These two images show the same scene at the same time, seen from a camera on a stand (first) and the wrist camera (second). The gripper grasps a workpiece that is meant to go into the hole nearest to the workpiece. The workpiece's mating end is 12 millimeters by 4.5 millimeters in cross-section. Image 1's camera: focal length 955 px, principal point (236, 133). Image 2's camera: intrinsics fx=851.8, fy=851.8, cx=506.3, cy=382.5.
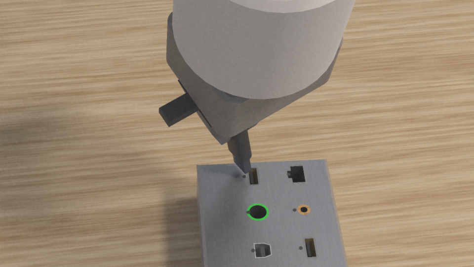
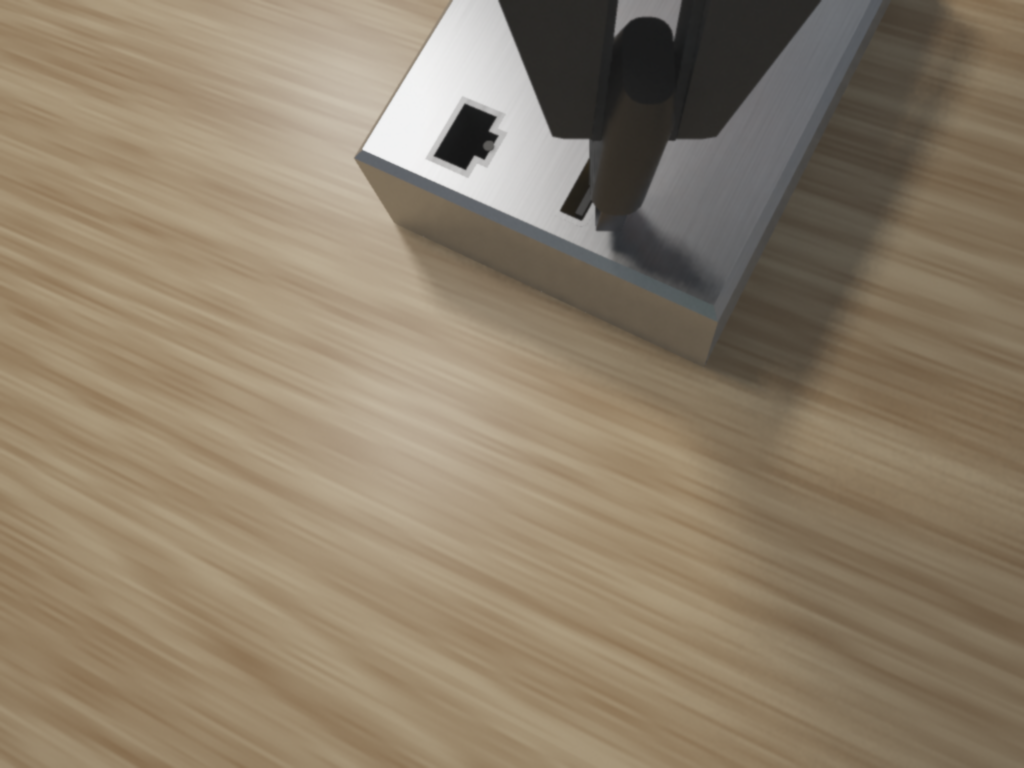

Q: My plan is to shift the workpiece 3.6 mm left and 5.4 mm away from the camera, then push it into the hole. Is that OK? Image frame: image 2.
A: Not yet. Swing the workpiece's top 8° left and 4° away from the camera, pivoting on its leading end. Turn it 28° clockwise, as seen from its top. Then make that move, and slide it straight in.
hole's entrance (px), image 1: (253, 176)
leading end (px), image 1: (242, 166)
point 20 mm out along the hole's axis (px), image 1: (254, 152)
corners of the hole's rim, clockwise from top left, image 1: (248, 168), (256, 168), (258, 184), (250, 184)
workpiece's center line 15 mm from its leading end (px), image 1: (239, 148)
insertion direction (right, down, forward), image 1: [-0.03, 0.69, 0.72]
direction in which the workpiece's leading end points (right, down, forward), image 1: [0.13, 0.67, 0.73]
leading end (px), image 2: (607, 198)
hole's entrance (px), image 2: (586, 188)
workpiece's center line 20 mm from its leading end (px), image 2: (623, 145)
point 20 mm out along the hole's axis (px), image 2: (579, 129)
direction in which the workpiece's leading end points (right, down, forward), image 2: [0.00, 0.18, 0.98]
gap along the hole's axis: 5.8 mm
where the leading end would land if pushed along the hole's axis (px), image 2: (608, 213)
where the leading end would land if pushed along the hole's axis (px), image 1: (242, 173)
